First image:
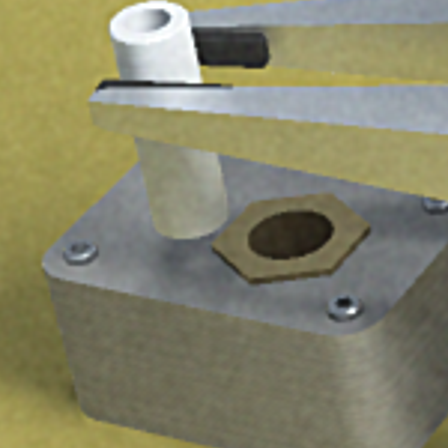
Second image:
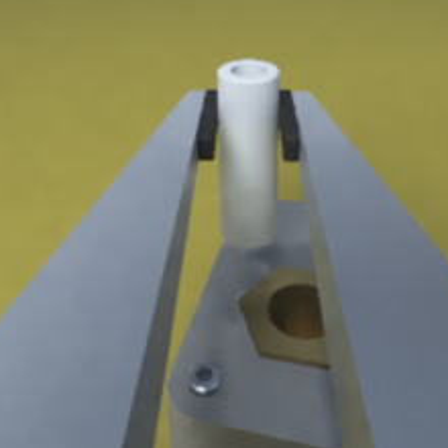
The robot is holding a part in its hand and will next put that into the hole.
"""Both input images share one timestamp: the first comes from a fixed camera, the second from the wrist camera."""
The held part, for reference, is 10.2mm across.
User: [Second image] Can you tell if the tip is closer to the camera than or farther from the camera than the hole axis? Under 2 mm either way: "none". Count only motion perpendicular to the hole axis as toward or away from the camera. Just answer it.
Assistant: farther
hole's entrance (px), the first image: (290, 234)
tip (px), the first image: (191, 217)
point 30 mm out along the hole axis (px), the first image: (252, 45)
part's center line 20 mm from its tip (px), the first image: (163, 89)
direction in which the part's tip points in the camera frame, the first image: [0.08, 0.78, 0.62]
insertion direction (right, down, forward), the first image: [0.08, 0.78, 0.62]
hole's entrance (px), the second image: (303, 309)
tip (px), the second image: (248, 229)
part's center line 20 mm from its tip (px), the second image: (248, 126)
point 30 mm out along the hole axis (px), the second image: (308, 145)
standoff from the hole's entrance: 8.4 mm
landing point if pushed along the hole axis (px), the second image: (248, 269)
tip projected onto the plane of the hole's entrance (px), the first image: (203, 269)
